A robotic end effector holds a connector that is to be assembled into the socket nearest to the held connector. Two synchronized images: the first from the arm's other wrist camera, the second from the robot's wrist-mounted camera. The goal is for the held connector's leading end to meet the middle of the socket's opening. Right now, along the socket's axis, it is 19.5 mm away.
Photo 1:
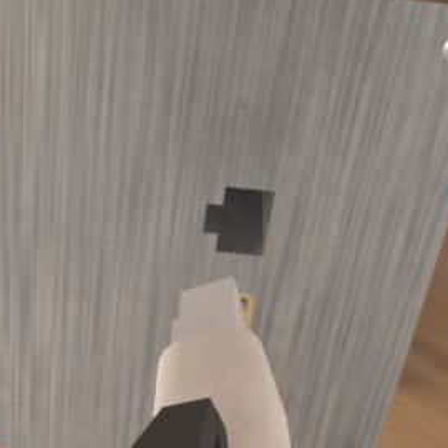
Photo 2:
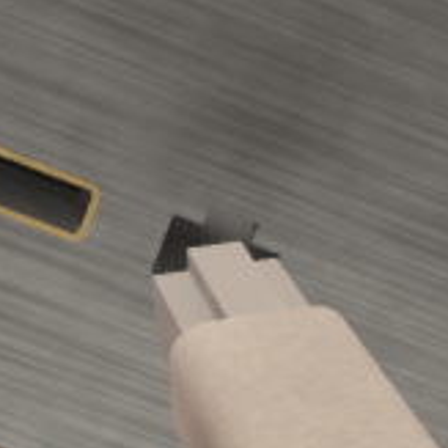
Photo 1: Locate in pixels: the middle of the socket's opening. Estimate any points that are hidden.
[244, 222]

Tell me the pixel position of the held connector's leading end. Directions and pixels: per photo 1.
[221, 324]

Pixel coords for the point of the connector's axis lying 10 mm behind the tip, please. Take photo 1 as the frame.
[222, 368]

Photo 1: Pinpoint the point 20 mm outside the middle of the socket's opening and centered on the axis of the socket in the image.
[244, 330]

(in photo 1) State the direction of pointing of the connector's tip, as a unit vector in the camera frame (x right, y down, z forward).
[-0.04, -0.21, 0.98]

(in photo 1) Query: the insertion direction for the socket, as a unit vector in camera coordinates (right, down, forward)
[0.00, -0.51, 0.86]

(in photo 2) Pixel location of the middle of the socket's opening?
[215, 263]

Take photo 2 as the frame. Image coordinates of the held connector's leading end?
[215, 298]

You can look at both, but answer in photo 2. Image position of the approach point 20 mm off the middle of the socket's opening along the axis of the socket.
[203, 327]

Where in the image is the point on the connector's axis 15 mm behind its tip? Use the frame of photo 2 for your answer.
[258, 371]

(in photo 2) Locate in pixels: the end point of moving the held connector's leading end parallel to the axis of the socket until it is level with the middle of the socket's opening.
[226, 239]

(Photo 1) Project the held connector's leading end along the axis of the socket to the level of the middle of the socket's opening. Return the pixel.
[224, 219]

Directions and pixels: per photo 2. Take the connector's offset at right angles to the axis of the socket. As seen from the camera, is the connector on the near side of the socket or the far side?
near

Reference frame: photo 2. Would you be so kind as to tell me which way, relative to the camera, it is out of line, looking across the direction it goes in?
Toward the camera

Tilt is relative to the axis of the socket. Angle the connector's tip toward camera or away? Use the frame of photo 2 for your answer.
away

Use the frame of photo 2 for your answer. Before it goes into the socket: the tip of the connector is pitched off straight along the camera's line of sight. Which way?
Toward the lens

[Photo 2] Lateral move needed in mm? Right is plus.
-0.7 mm

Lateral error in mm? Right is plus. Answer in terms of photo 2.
0.7 mm

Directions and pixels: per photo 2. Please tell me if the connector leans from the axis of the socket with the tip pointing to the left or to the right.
Left

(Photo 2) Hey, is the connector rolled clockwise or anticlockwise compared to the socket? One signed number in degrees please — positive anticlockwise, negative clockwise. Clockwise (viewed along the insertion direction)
+24

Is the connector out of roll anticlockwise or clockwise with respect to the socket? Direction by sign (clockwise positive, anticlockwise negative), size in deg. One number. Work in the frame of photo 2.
-24
